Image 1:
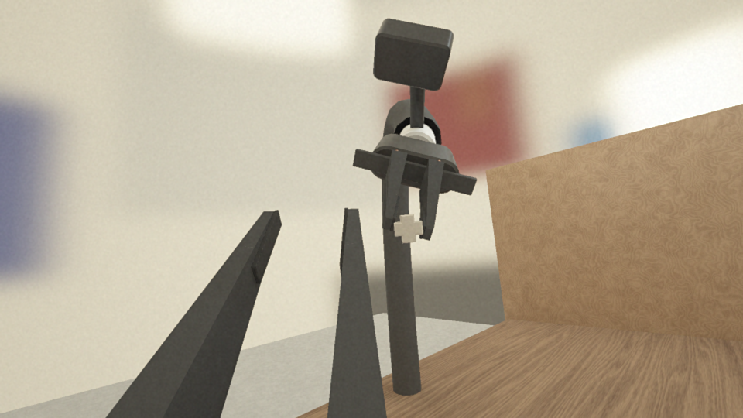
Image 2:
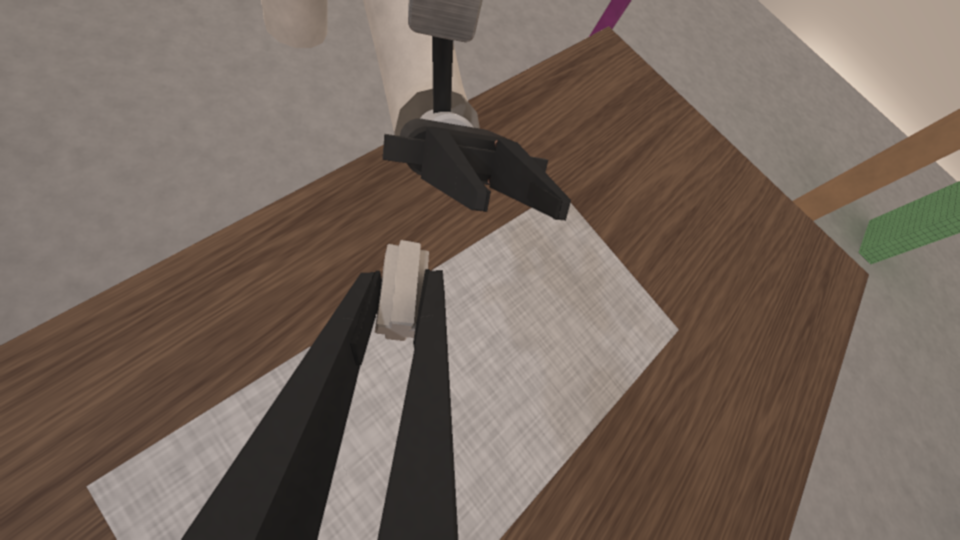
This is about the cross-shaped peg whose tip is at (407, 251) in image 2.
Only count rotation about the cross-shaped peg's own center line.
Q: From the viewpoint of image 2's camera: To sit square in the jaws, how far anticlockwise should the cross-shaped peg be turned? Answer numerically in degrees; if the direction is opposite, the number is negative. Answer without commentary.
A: +19

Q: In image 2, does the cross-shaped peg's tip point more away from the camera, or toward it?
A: Away

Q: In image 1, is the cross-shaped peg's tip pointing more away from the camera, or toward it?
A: Toward

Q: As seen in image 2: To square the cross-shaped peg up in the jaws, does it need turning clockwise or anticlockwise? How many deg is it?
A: 19° anticlockwise

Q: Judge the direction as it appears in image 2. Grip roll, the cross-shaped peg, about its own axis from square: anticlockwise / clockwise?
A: Clockwise

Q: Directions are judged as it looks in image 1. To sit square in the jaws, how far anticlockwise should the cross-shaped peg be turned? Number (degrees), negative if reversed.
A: -19
